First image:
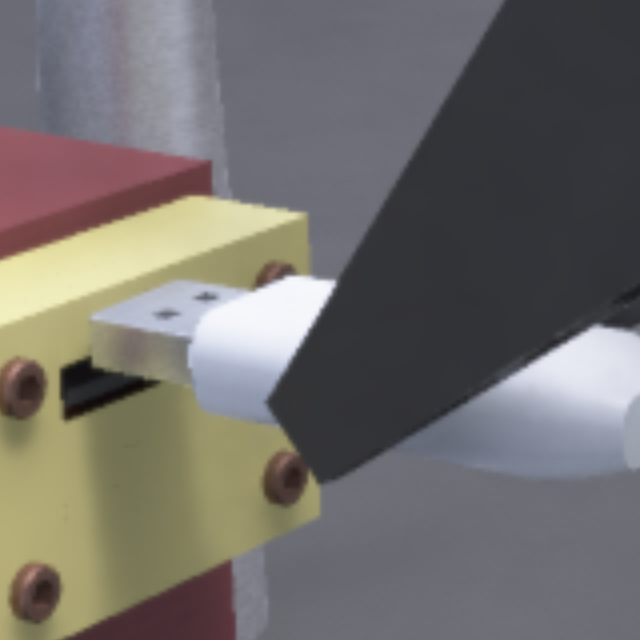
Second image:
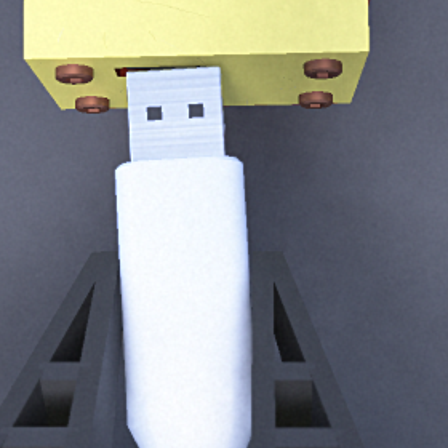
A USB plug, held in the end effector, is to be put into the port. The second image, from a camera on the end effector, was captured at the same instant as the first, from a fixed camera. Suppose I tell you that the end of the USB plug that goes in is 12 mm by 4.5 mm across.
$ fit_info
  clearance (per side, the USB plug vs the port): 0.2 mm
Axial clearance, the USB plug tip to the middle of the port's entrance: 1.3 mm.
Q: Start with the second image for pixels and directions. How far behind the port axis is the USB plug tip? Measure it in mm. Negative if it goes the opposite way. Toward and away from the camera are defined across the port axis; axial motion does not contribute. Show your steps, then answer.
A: The second image: tip at (174, 72), port at (162, 71)
The first image: tip at (135, 322), port at (111, 375)
Let g be the gap along the axis, d the offset away from the second image's camera, and s the offset to the right in the second image
s ≈ 1.6 mm
In the second image it looks 0.1 mm out along the axis: 0.97 g + 0.25 d = 0.1
In the first image it looks -4.8 mm across the axis (down is positive): 0.94 d - 0.34 s = -4.8
Solving: g = 1.3 mm, d = -4.5 mm
Answer: -4.5

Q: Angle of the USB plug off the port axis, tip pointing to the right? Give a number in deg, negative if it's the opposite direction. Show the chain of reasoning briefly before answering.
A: Tip at (174, 72)
30 mm back along its center line: (187, 305)
If it were straight, that would be at (177, 305)
The difference has a component of 9.9 px to the right
At about 7.95 px/mm, that's 9.9 / 7.95 = 1.2 mm
Its tail end leans asin(1.2 / 30) = 2° that way, so its tip points to the left
Answer: -2
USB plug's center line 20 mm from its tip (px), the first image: (328, 357)
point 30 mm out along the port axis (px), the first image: (395, 439)
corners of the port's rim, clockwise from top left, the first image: (58, 367), (158, 329), (161, 383), (62, 423)
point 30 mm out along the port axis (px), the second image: (164, 297)
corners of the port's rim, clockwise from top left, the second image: (113, 67), (208, 65), (209, 75), (117, 77)
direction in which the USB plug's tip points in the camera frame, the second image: [-0.06, -0.99, 0.11]
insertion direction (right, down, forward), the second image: [-0.02, -0.99, 0.11]
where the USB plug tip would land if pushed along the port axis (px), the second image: (174, 62)
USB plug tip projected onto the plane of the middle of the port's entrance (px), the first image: (123, 319)

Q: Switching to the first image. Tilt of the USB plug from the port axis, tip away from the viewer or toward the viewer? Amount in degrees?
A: toward, 2 deg

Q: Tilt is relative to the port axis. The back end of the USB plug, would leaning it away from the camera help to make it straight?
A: No
